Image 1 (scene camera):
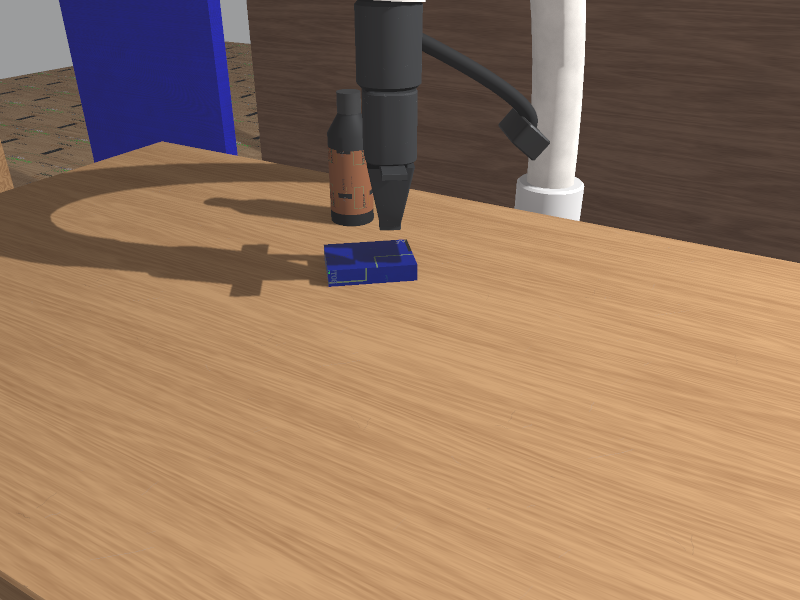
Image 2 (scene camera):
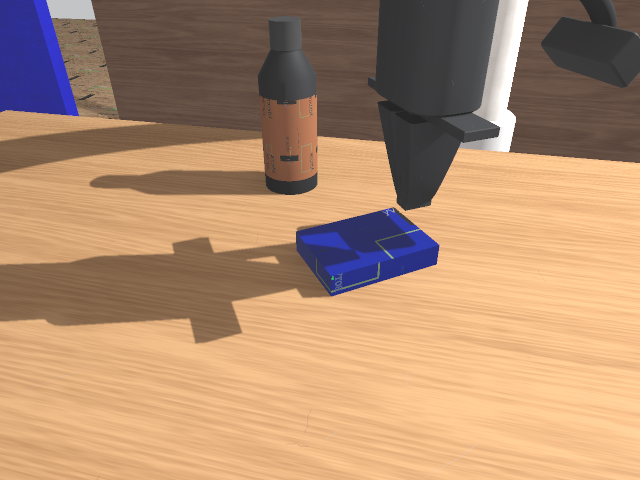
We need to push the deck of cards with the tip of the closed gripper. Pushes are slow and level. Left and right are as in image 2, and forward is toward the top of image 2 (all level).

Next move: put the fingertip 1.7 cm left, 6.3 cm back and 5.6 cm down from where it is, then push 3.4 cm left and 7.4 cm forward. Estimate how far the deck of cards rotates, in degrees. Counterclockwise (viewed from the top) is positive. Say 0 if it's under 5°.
-31
